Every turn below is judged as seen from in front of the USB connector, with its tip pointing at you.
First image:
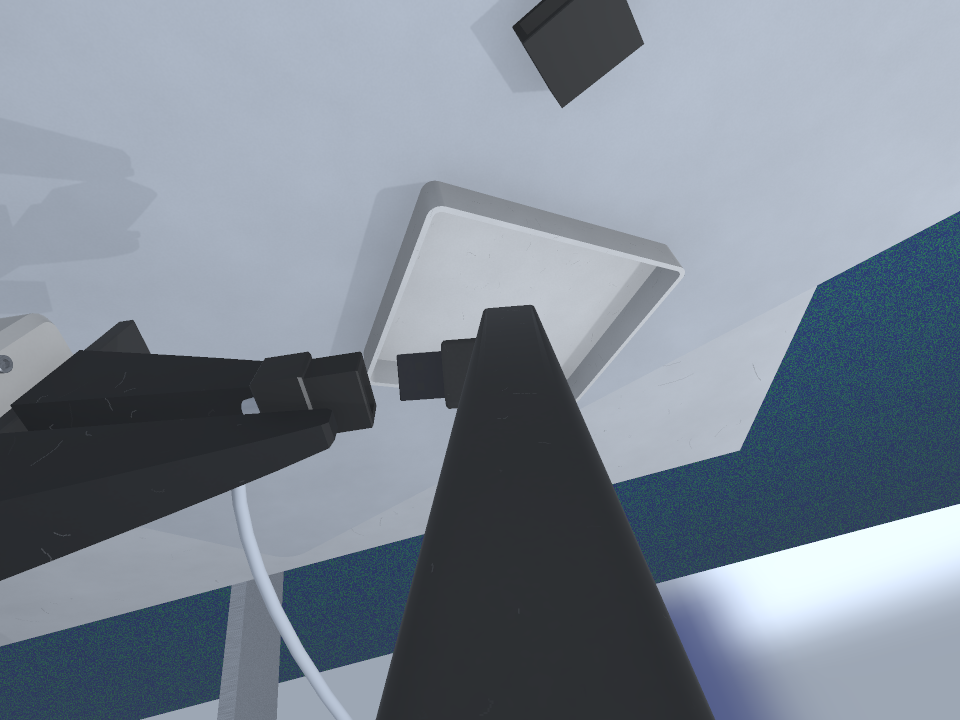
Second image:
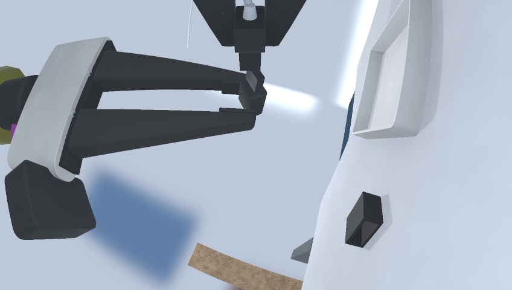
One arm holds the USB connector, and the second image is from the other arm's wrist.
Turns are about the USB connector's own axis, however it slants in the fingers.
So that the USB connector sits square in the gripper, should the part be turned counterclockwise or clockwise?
Clockwise
